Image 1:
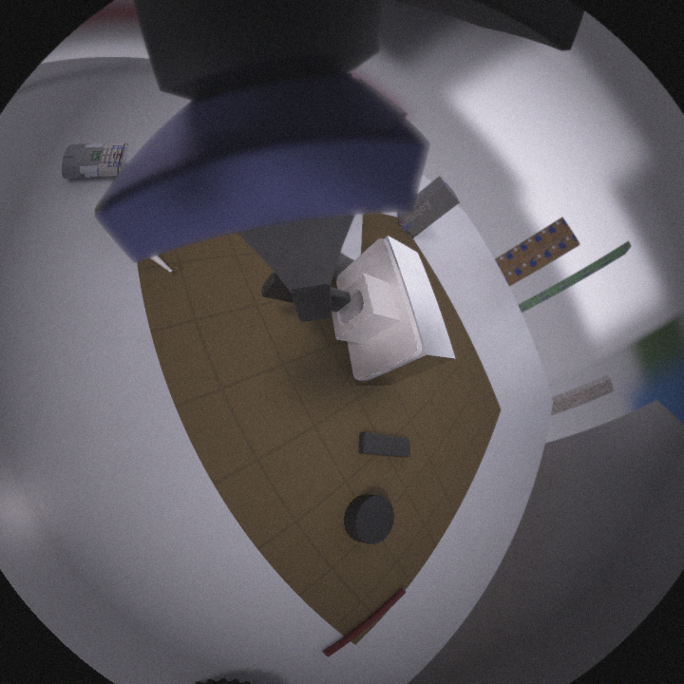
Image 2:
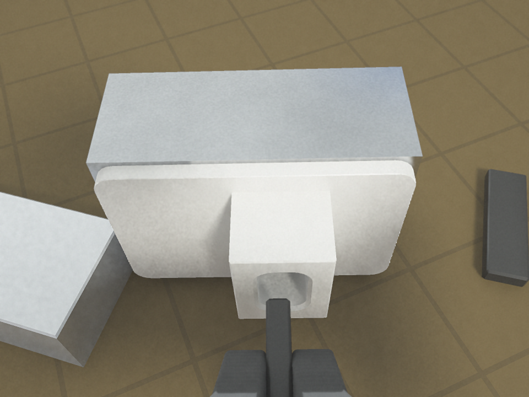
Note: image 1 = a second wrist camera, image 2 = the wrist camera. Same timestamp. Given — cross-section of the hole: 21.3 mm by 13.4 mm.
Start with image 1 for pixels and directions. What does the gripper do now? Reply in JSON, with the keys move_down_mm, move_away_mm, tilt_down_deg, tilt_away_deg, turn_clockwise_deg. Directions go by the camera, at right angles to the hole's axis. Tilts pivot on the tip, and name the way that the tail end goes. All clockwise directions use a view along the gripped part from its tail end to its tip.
{"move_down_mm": 1.8, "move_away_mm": 0.2, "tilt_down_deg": 0, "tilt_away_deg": 0, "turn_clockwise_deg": 0}
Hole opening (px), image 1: (349, 307)
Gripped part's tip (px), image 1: (343, 302)
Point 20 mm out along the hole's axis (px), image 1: (320, 300)
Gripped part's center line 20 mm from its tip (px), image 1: (313, 295)
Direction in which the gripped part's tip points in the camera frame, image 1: [0.79, 0.11, 0.61]
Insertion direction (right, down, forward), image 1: [0.79, 0.11, 0.61]
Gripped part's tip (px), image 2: (278, 308)
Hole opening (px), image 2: (282, 293)
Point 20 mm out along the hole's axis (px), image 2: (284, 367)
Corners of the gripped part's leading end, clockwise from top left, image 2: (269, 298), (286, 298), (286, 318), (270, 318)
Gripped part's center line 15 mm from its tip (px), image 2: (279, 366)
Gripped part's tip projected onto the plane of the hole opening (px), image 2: (277, 291)
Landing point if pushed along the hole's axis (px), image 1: (350, 304)
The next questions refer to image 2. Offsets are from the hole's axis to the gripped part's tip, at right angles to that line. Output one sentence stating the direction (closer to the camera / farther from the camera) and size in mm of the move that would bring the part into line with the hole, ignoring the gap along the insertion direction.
Move it 1 mm farther from the camera.
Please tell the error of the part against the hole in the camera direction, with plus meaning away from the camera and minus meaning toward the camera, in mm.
-1 mm
